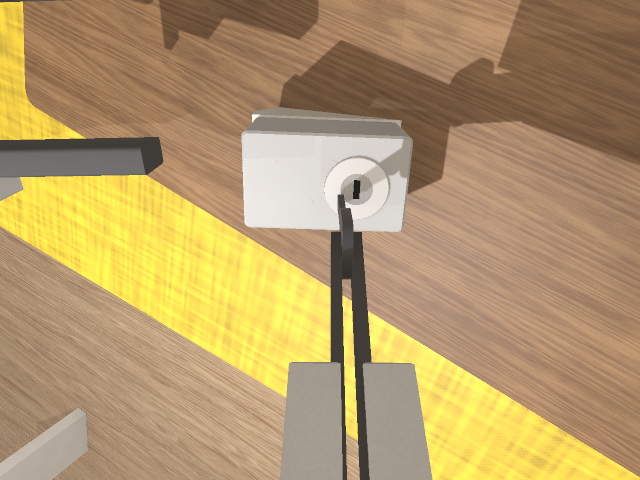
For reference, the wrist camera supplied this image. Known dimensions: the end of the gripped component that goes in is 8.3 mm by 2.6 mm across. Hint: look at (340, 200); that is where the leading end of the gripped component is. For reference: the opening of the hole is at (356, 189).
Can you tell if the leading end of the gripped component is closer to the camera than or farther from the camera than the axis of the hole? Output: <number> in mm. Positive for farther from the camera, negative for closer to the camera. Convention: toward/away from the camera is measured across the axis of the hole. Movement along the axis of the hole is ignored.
3.5
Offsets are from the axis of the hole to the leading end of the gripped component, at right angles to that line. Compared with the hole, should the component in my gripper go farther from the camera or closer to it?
It should go closer to the camera.
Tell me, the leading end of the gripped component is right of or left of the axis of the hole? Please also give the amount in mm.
8.0 mm left
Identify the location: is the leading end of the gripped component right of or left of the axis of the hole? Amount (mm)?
8.0 mm left
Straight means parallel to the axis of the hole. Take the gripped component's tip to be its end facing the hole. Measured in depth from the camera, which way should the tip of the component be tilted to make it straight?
Away from the camera
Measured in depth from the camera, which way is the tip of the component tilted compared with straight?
Toward the camera
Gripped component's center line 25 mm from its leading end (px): (343, 223)
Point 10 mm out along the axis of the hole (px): (358, 196)
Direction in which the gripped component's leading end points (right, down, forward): [-0.02, -0.43, 0.90]
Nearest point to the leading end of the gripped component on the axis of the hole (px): (356, 189)
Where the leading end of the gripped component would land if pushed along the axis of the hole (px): (340, 200)
